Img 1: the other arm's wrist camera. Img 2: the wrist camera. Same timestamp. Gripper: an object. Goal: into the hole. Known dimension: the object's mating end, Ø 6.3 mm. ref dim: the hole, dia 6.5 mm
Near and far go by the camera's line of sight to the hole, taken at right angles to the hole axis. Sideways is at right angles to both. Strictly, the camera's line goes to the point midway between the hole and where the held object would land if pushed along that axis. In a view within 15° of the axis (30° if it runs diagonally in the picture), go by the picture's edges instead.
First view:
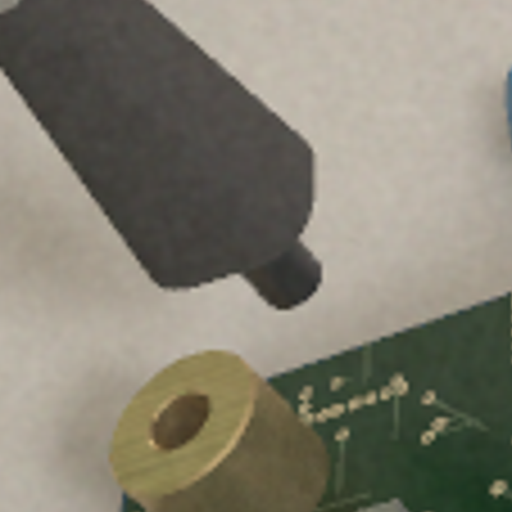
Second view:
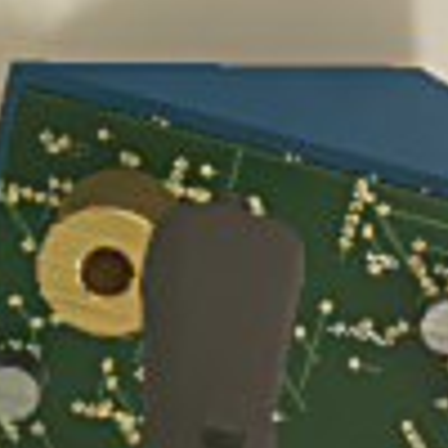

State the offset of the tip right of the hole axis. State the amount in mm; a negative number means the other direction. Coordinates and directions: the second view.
11.6
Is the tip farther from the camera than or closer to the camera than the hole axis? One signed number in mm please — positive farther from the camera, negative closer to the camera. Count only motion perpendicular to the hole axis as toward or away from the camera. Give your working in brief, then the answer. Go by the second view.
The second view: tip at [227, 213], hole at [105, 273]
The first view: tip at [293, 283], hole at [178, 419]
Let g be the gap along the axis, d the offset away from the second view's camera, and s the offset to the right in the second view
s ≈ 11.6 mm
In the second view it looks -11.0 mm out along the axis: 0.47 g + 0.88 d - 0.07 s = -11.0
In the first view it looks 1.2 mm out along the axis: 0.8 g - 0.45 d - 0.39 s = 1.2
Solving: g = 0.5 mm, d = -11.8 mm
Answer: -11.8
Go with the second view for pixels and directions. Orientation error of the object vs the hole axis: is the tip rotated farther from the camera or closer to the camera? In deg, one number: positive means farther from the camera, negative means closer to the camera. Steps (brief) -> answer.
Tip at [227, 213]
30 mm back along its center line: [213, 374]
If it were straight, that would be at [200, 342]
The difference has a component of 29.2 px farther from the camera
At about 9.54 px/mm, that's 29.2 / 9.54 = 3.1 mm
Its tail end leans asin(3.1 / 30) = 6° that way, so its tip points closer to the camera
Answer: -6
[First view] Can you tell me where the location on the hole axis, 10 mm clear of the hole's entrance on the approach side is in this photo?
[113, 356]
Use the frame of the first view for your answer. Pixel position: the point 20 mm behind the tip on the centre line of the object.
[179, 156]
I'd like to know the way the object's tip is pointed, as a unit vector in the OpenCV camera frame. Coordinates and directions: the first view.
[0.57, 0.54, 0.62]
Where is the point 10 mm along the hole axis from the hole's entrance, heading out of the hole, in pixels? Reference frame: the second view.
[90, 314]
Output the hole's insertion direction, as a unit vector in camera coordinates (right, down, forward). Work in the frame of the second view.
[0.02, -0.22, 0.98]
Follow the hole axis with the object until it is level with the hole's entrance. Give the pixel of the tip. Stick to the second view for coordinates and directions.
[227, 211]
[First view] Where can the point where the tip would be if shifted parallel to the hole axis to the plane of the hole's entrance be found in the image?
[296, 286]
